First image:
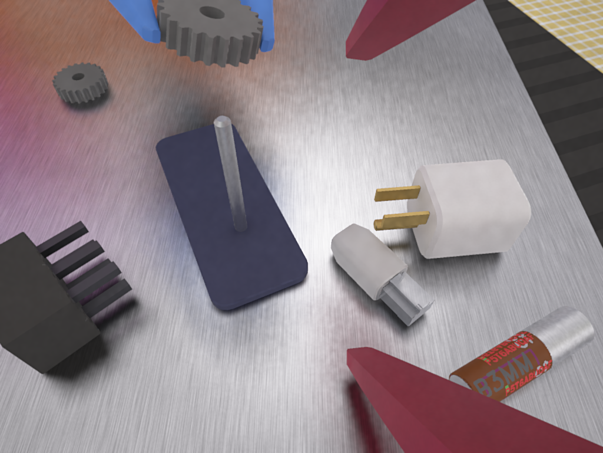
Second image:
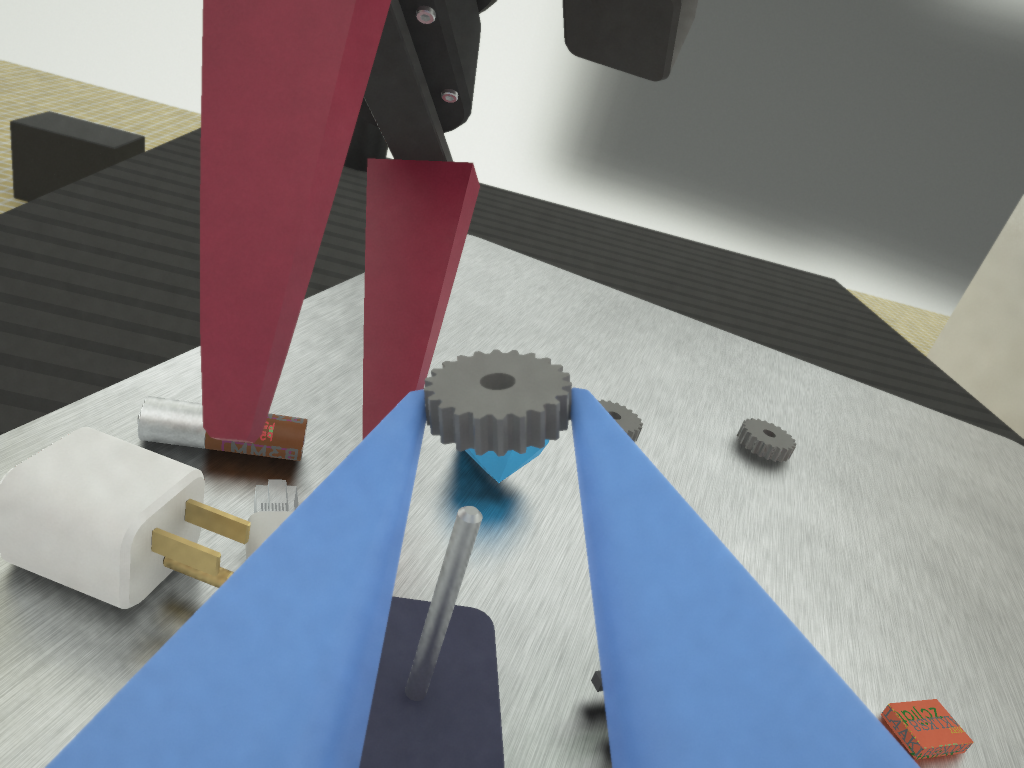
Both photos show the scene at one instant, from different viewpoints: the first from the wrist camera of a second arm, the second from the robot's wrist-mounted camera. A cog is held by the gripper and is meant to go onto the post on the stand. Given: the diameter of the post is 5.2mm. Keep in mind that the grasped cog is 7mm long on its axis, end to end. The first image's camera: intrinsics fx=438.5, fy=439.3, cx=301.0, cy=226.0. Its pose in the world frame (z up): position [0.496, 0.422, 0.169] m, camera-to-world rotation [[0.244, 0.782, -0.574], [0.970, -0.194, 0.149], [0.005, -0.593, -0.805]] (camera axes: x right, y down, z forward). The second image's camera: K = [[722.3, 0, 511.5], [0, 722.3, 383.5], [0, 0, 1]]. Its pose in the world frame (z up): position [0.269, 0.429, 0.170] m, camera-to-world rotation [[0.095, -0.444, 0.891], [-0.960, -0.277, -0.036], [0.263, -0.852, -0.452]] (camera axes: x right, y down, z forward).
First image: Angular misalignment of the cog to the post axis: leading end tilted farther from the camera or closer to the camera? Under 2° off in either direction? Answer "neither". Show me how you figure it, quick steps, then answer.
If it were straight, the cog would be seen about 60° from end-on
It's seen about 63° from end-on
Its rear end leans 63 - 60 = 3° farther from the camera, so its leading end points closer to the camera
Final answer: closer
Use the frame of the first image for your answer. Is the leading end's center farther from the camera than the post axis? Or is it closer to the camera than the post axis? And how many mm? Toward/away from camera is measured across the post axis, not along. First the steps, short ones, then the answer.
The first image: leading end at (209, 39), post at (221, 118)
The second image: leading end at (498, 415), post at (471, 510)
Let g be the gap along the axis, d the offset away from the first image's camera, and s the offset to the right in the first image
s ≈ 0.3 mm
In the first image it looks 20.5 mm out along the axis: 0.77 g + 0.63 d = 20.5
In the second image it looks 17.8 mm out along the axis: 0.8 g - 0.61 d - 0.01 s = 17.8
Solving: g = 24.4 mm, d = 2.8 mm
Final answer: farther, 2.8 mm
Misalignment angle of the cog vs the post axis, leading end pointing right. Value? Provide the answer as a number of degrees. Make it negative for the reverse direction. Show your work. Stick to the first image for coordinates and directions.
Leading end at (209, 39)
10 mm back along its center line: (213, 1)
If it were straight, that would be at (202, 1)
The difference has a component of 11.3 px right
At about 4.08 px/mm, that's 11.3 / 4.08 = 2.8 mm
Its rear end leans asin(2.8 / 10) = 16° that way, so its leading end points left
Final answer: -16
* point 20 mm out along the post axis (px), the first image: (211, 60)
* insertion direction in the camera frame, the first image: [-0.01, 0.59, 0.81]
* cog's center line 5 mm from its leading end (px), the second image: (498, 392)
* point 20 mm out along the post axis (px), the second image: (496, 429)
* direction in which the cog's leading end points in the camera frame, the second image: [0.02, 0.88, 0.47]
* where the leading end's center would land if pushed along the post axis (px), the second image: (467, 517)
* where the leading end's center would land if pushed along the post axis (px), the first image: (221, 113)
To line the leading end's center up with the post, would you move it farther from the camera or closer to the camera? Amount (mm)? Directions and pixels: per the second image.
farther, 2.5 mm
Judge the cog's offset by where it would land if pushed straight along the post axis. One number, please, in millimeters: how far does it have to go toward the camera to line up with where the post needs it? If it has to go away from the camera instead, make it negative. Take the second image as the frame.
-2.5 mm
